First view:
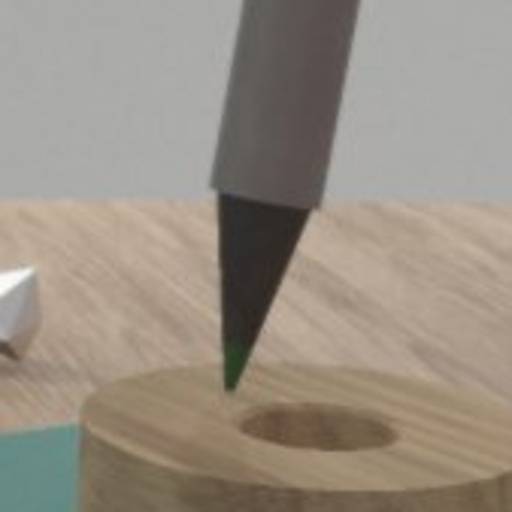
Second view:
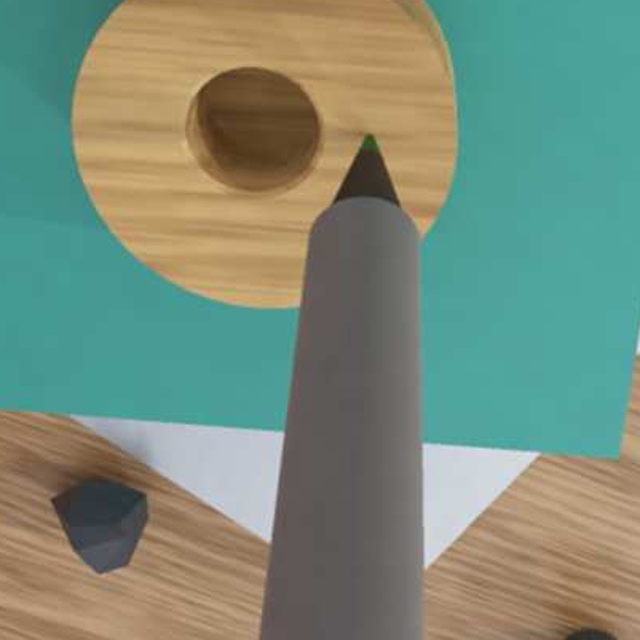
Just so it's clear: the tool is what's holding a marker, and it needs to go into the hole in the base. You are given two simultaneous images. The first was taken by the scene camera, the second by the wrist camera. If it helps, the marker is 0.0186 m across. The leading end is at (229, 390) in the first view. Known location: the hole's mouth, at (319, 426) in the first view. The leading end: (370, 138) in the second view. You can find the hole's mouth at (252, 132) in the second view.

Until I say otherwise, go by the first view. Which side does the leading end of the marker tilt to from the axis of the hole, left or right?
left

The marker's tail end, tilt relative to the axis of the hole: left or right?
right

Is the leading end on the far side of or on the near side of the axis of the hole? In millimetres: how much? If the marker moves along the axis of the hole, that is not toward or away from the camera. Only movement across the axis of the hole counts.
far side, 17 mm

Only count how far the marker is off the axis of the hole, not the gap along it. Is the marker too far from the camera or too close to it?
Too far from the camera, by 17 mm.

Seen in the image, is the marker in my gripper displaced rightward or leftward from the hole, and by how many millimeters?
Leftward, 15 mm

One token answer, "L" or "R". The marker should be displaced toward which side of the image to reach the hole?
R

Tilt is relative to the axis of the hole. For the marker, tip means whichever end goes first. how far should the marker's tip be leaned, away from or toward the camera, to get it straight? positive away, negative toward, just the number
+8°
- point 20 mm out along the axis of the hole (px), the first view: (327, 304)
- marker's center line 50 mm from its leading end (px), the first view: (284, 91)
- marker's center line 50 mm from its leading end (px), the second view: (360, 315)
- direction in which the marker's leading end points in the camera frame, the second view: [0.00, -0.48, 0.88]
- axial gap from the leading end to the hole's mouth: 0 mm
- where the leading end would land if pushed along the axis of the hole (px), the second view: (370, 137)
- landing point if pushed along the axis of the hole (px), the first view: (229, 392)

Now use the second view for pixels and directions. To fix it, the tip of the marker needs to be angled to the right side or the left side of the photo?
It needs to be angled to the right side.
